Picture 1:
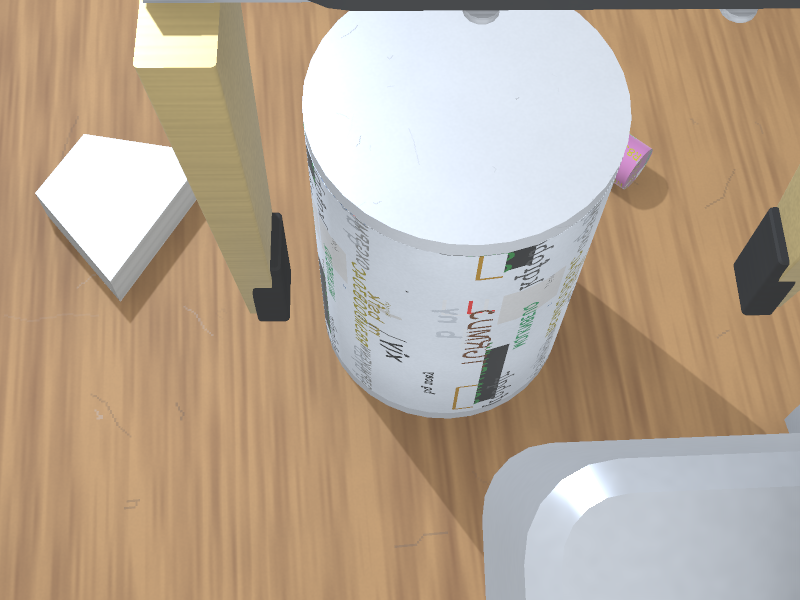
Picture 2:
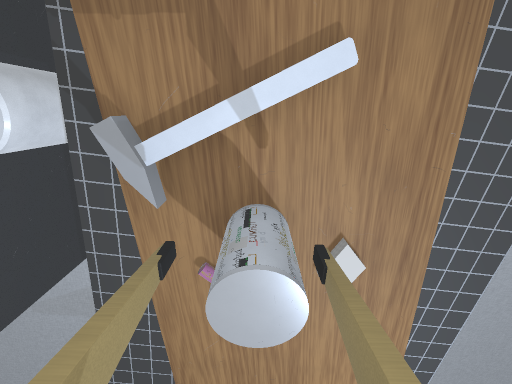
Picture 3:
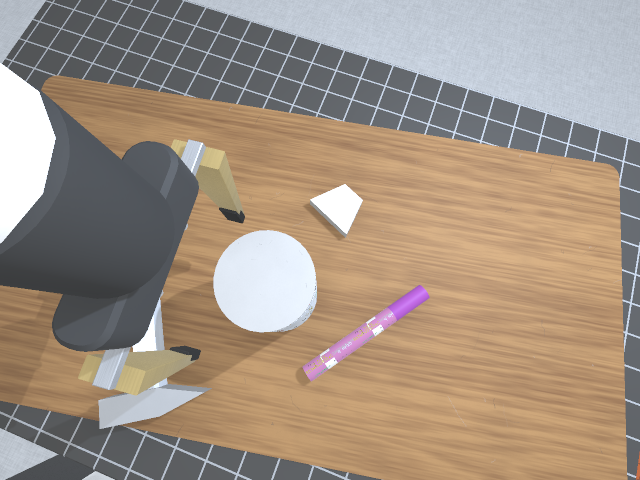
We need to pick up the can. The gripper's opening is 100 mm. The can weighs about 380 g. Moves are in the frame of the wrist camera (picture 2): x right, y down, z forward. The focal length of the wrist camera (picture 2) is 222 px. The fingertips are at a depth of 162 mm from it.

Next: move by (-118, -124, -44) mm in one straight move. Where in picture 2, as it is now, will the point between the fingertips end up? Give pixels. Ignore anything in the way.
(16, 37)

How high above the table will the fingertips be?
93 mm

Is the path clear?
Yes.

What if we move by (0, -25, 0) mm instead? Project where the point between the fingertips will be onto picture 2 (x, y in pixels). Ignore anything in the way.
(244, 216)

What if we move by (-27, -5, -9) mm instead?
(205, 246)

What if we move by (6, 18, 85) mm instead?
(254, 247)

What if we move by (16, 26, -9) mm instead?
(267, 292)

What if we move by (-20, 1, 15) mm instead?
(220, 246)

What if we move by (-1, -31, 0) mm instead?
(243, 208)

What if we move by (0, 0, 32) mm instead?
(246, 240)

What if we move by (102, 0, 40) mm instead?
(359, 238)
